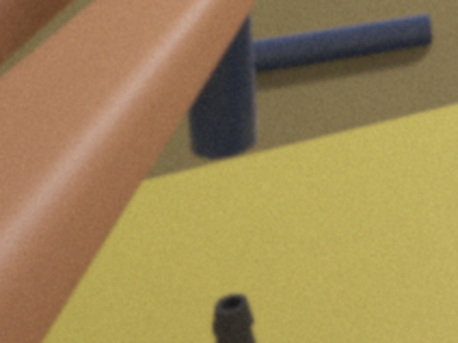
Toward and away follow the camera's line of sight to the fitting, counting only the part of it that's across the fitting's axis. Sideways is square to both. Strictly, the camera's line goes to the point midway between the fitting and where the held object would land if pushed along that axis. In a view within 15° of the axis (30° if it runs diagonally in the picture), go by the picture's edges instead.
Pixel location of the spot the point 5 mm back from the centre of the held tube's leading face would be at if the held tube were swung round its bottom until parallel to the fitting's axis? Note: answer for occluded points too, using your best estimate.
[220, 104]
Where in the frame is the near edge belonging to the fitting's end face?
[231, 313]
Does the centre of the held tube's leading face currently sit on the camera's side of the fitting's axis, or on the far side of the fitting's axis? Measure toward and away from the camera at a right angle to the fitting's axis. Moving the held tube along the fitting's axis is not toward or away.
Far side
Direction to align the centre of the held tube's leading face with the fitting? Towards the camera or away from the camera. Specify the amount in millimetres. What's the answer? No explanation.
3.0 mm towards
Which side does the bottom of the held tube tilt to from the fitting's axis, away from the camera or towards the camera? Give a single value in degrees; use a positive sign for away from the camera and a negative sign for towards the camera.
+1
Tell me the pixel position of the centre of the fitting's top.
[231, 303]
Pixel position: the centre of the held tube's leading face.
[224, 144]
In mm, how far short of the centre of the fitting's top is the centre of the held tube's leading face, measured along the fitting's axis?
19.0 mm
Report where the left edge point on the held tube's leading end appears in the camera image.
[189, 150]
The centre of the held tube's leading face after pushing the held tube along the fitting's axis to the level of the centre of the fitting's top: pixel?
[237, 285]
